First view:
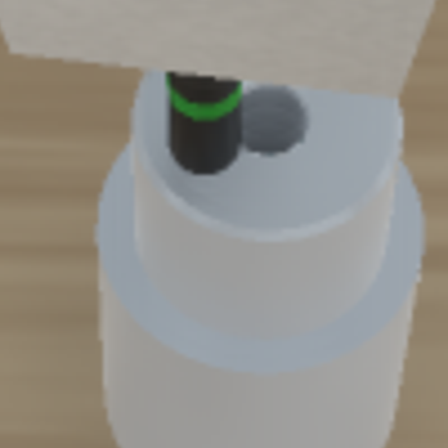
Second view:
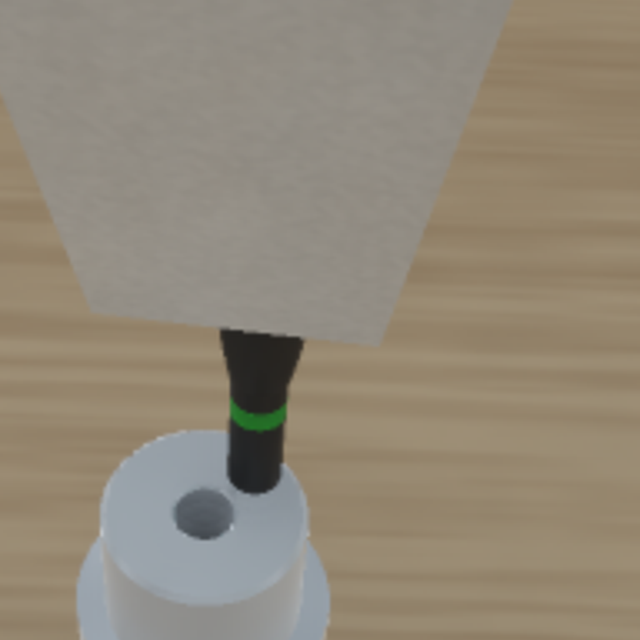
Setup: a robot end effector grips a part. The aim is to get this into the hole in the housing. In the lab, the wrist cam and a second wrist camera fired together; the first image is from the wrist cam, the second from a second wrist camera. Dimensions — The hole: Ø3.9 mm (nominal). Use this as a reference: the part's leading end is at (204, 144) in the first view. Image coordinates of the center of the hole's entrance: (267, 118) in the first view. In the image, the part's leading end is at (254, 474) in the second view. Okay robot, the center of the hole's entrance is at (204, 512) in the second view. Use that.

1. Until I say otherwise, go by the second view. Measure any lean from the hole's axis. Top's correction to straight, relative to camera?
6° toward the camera.
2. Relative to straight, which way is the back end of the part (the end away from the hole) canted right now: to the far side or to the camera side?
Far side
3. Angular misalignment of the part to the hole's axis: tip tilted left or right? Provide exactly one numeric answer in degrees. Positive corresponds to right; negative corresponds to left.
0
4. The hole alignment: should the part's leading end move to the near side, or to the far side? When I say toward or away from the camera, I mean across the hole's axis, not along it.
near side
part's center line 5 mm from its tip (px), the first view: (204, 96)
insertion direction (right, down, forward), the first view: [-0.05, 0.35, 0.94]
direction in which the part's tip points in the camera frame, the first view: [-0.04, 0.25, 0.97]
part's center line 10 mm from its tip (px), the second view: (260, 365)
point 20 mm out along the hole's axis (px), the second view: (207, 311)
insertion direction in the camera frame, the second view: [-0.06, 0.43, 0.90]
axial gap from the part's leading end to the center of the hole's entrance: 1.1 mm
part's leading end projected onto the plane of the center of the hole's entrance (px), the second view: (253, 484)
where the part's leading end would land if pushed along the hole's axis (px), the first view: (204, 156)
